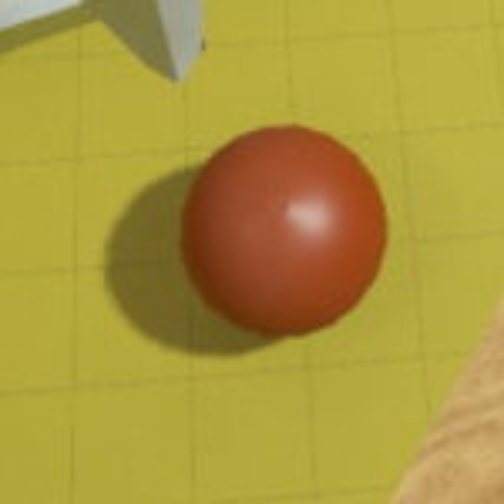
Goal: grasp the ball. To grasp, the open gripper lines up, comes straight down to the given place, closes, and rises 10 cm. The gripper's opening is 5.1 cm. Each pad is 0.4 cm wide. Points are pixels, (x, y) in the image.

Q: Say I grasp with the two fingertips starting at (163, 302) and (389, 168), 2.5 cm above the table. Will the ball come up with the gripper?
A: Yes.
